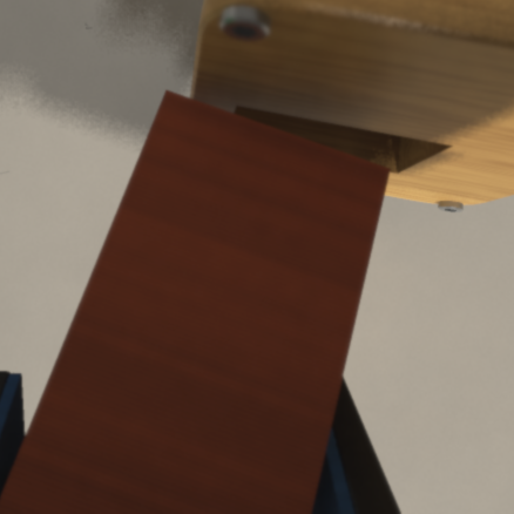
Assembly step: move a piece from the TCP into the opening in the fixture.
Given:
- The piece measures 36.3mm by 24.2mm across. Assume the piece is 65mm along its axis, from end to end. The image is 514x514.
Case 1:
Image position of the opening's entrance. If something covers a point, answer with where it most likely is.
(326, 143)

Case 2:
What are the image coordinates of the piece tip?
(264, 150)

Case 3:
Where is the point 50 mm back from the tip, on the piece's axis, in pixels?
(160, 474)

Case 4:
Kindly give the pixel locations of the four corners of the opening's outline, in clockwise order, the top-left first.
(236, 105), (453, 145), (397, 173), (222, 141)

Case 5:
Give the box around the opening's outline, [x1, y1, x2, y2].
[222, 105, 453, 173]

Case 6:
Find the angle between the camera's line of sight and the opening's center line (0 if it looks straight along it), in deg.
75°

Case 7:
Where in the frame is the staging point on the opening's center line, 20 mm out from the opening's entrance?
(314, 248)

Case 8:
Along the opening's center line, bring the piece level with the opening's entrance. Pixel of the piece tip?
(269, 115)

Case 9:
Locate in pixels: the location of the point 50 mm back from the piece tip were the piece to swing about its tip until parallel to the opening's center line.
(216, 484)

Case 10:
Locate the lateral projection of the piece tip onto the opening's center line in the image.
(322, 175)

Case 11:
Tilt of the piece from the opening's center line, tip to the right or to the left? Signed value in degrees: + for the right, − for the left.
+9

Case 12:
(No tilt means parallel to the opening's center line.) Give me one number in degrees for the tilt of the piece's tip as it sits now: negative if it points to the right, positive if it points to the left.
-9°

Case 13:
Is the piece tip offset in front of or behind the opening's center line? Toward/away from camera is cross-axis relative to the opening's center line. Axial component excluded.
in front

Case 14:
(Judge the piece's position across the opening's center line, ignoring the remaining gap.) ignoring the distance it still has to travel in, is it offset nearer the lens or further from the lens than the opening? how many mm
nearer the lens, 13.1 mm

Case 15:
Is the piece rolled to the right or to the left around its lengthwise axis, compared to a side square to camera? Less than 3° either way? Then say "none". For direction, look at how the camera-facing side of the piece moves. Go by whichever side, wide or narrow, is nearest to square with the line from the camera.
right

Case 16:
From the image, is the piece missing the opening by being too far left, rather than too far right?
Yes

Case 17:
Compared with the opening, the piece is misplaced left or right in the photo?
Left

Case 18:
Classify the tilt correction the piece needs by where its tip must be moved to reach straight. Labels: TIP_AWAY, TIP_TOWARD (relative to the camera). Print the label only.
TIP_TOWARD

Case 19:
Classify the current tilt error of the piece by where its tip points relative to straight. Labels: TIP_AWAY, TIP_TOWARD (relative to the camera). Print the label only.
TIP_AWAY

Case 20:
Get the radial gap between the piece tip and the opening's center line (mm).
17.0 mm
